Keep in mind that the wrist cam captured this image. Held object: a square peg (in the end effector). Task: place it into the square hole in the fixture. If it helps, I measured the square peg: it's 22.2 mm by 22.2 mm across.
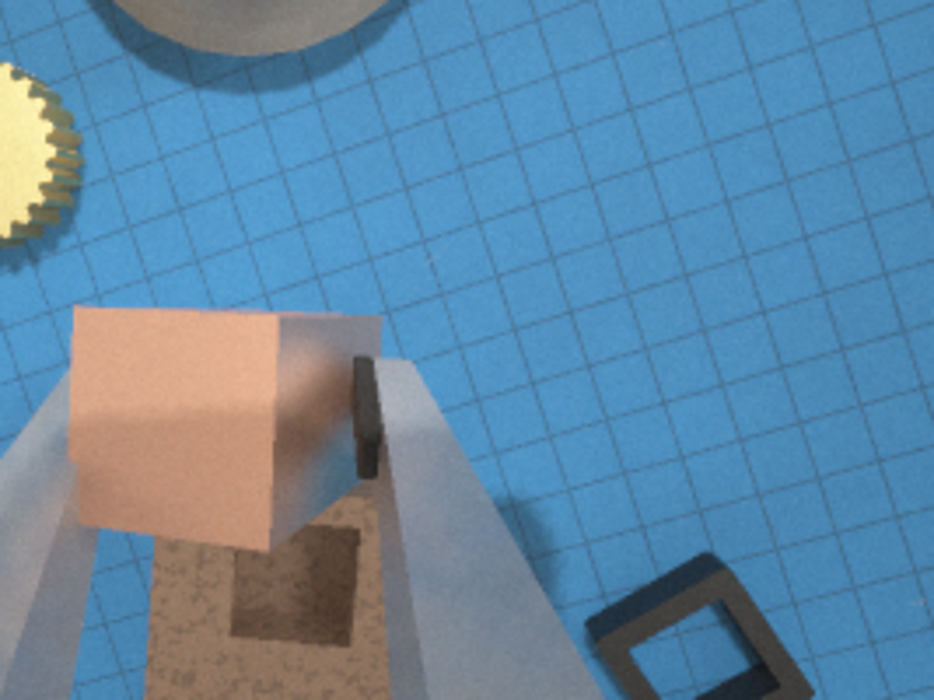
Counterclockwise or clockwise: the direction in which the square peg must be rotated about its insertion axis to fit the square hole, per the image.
clockwise

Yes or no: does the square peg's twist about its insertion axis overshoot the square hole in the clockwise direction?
No

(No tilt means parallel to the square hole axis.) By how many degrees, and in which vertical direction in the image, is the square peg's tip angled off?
5° down

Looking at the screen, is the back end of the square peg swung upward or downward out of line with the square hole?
upward

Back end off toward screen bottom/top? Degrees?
Toward screen top, 5°

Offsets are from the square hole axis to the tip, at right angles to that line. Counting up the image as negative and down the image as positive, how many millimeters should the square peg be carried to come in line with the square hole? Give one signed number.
+41.6 mm

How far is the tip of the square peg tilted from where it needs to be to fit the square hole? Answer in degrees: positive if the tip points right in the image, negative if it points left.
+18°

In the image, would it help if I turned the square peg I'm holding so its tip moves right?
No

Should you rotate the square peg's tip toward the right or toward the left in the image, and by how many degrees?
Toward the left, 18°

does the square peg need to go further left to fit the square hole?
yes

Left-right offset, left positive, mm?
-1.2 mm

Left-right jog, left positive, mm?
1.2 mm
